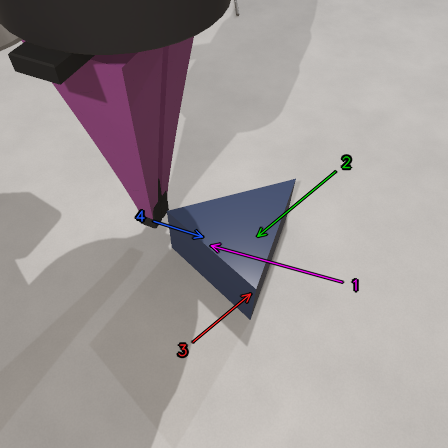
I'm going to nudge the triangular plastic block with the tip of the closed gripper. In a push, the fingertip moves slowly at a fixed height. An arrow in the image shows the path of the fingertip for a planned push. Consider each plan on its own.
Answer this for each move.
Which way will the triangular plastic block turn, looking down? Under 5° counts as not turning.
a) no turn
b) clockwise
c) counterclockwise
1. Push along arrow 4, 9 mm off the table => c
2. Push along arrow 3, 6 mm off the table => c
